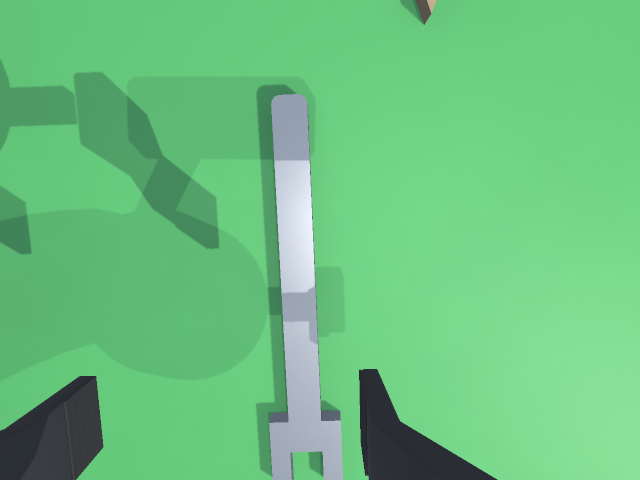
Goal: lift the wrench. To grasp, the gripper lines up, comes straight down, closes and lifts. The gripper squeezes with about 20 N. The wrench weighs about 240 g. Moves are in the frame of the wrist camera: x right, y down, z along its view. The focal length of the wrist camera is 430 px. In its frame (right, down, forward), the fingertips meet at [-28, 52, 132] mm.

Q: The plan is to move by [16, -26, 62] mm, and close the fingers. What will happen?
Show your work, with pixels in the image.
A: Open fingertips: [206, 298] and [383, 293]
Their height above the table: 13 mm
Way in: clear.
Between the pads: nothing. They close 4 mm short of it.
Answer: The fingers miss it, and close on air.

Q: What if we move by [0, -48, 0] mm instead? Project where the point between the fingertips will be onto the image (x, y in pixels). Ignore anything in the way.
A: [229, 253]

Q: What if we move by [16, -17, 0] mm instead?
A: [279, 354]
